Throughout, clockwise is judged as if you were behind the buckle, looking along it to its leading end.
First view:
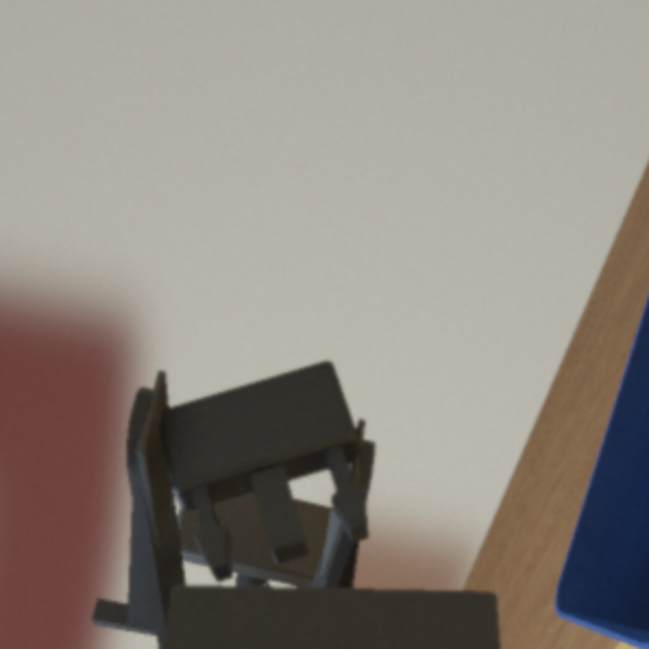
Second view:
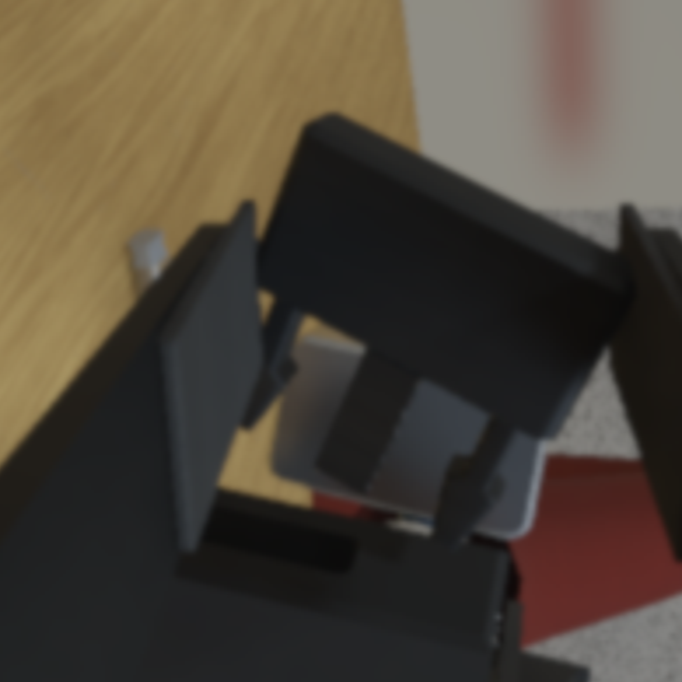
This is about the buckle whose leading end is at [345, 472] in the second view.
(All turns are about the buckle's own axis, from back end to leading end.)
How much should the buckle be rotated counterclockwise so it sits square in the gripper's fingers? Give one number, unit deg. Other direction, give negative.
17
